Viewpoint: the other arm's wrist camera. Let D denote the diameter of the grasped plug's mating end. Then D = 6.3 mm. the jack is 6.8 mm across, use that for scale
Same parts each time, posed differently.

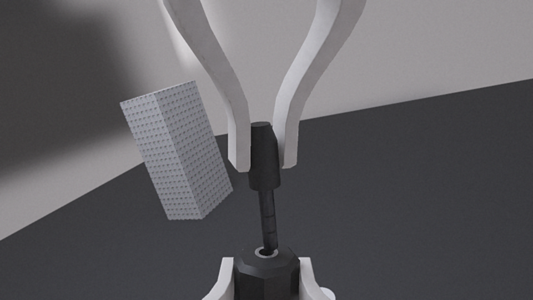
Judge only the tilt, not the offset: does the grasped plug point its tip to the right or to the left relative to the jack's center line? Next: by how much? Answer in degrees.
right, 5°

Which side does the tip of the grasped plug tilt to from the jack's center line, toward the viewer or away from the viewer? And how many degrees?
away, 6°

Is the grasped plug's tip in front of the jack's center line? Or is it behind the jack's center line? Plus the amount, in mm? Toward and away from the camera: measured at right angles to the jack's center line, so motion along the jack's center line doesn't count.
in front, 1.2 mm
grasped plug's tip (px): [271, 248]
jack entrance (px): [266, 252]
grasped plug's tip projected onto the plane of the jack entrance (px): [270, 253]

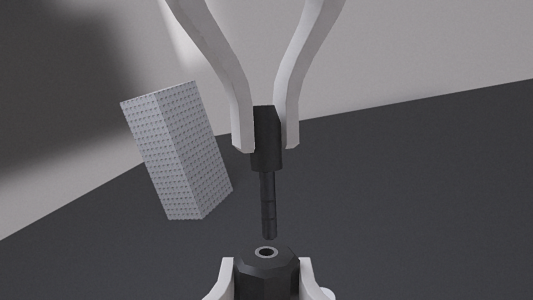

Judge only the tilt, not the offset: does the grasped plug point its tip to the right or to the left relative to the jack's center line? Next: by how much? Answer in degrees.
right, 3°

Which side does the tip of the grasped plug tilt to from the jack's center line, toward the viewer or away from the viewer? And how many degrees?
toward, 2°

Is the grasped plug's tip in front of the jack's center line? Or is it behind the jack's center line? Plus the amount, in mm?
in front, 4.0 mm
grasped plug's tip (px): [269, 238]
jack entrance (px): [266, 252]
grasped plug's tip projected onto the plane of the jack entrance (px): [269, 256]

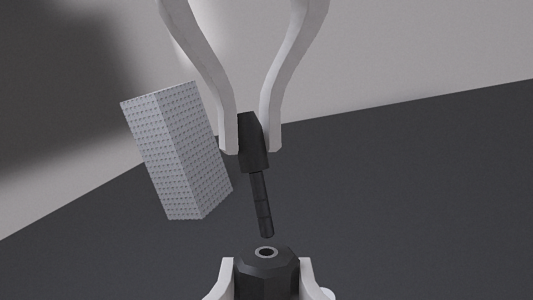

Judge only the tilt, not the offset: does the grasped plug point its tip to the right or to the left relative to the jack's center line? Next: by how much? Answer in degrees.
right, 11°

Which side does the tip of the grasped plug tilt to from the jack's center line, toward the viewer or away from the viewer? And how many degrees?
toward, 8°

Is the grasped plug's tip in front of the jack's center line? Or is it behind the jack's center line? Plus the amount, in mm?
behind, 2.3 mm
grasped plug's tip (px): [268, 236]
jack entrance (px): [266, 252]
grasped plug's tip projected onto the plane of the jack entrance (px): [268, 249]

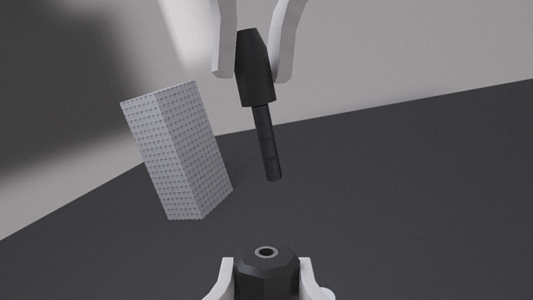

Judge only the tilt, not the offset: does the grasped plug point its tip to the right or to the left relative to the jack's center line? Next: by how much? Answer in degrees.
right, 11°

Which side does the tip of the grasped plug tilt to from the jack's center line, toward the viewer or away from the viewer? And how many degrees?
away, 4°

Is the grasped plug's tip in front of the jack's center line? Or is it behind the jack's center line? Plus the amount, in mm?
in front, 9.7 mm
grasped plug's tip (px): [274, 179]
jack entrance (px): [266, 252]
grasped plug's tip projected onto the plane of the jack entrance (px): [274, 264]

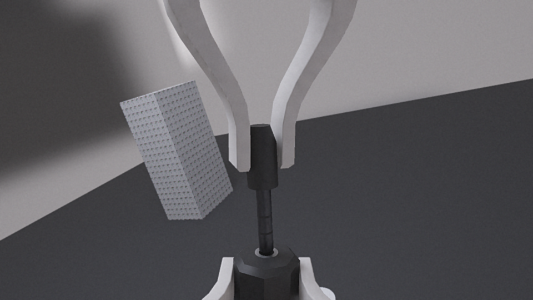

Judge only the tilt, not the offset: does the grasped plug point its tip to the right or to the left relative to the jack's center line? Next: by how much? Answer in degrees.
right, 3°

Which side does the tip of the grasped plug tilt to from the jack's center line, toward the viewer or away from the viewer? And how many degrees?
away, 1°

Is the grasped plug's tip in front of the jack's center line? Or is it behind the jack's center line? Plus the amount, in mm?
in front, 0.1 mm
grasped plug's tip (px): [266, 250]
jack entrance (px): [266, 252]
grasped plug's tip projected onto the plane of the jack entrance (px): [266, 252]

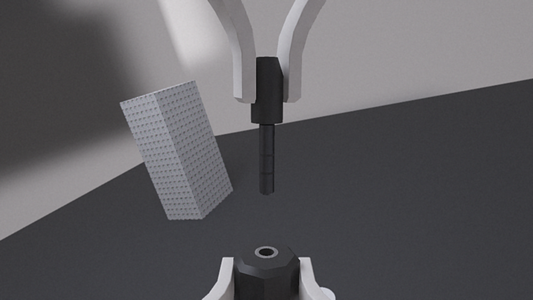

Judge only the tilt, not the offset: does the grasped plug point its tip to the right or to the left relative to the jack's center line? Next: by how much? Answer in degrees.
0°

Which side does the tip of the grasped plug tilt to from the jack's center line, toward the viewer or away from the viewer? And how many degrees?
0°

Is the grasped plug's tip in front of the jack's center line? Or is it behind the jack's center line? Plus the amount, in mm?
0.0 mm
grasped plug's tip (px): [266, 193]
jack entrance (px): [266, 252]
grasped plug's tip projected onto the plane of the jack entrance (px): [266, 252]

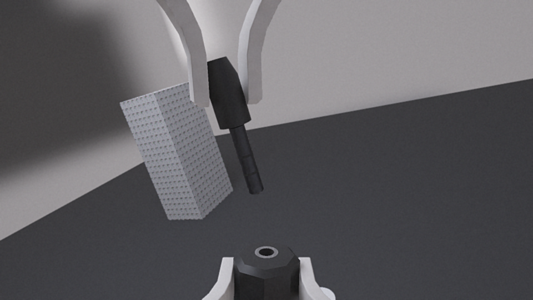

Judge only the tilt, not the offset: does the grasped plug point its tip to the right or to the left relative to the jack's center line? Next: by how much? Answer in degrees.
right, 16°

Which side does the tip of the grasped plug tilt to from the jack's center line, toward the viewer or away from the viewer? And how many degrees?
away, 5°

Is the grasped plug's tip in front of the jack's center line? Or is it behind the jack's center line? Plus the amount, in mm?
in front, 1.6 mm
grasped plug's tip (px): [257, 192]
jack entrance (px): [266, 252]
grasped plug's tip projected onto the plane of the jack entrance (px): [257, 254]

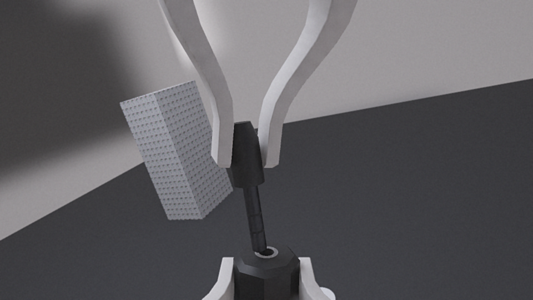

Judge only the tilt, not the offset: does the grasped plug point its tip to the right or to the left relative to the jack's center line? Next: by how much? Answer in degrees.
right, 8°

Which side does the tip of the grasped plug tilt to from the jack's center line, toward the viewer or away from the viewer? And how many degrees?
toward, 2°

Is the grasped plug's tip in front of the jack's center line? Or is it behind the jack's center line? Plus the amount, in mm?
in front, 2.5 mm
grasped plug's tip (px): [259, 250]
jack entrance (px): [266, 252]
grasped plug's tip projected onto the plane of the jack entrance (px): [259, 255]
